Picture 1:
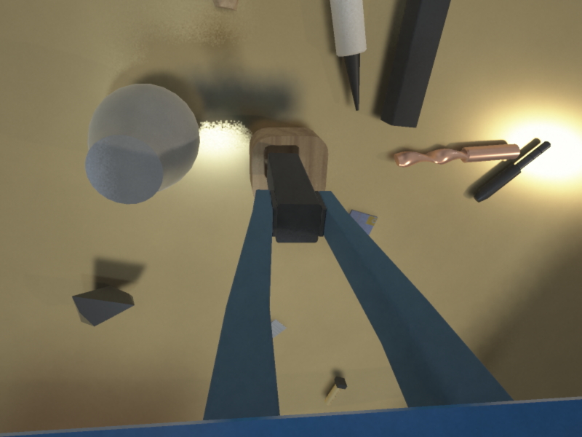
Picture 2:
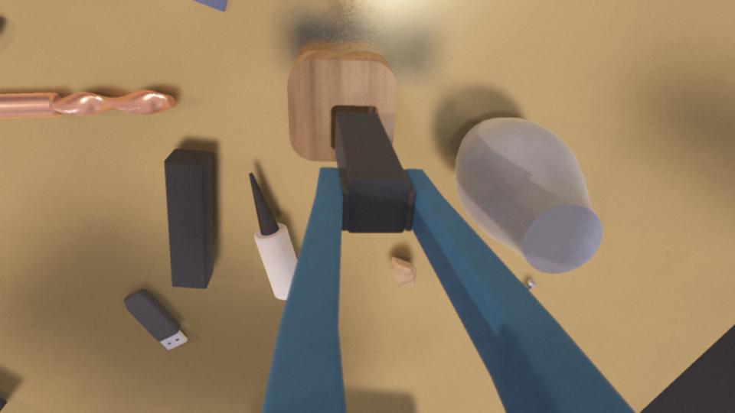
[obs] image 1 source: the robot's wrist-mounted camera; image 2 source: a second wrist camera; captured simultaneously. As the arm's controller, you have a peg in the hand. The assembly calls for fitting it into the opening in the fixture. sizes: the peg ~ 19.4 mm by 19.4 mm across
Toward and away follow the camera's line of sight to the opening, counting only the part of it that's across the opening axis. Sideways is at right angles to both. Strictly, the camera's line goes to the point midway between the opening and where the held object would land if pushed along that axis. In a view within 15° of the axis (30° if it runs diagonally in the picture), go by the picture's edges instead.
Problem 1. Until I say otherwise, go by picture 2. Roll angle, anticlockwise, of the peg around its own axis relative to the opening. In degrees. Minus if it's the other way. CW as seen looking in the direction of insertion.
-2
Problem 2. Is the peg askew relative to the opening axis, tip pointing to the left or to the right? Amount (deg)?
Left, 4°
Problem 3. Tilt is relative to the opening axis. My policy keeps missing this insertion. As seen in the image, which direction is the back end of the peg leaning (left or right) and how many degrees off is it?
Right, 4 degrees
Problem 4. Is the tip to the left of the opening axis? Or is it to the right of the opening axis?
Right
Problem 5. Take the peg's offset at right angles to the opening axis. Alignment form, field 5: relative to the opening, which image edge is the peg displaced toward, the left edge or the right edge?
Right edge
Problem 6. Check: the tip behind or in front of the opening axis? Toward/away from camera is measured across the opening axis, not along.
In front
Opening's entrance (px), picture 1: [281, 162]
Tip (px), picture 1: [282, 168]
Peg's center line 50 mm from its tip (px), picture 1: [291, 200]
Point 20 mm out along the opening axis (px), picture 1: [286, 172]
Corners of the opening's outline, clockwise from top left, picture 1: [264, 145], [299, 145], [297, 178], [264, 179]
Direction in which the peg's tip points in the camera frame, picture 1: [-0.11, -0.45, 0.88]
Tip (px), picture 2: [356, 132]
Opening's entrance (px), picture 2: [354, 128]
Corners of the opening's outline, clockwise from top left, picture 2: [331, 105], [378, 106], [376, 151], [331, 150]
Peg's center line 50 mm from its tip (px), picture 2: [369, 176]
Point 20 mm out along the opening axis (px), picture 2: [355, 143]
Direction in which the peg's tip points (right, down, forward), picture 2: [-0.11, -0.45, 0.88]
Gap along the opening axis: 0.009 m
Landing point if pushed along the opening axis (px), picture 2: [355, 127]
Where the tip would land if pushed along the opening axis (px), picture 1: [280, 163]
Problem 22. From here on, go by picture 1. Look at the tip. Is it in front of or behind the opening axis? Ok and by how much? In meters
Behind, 0.001 m
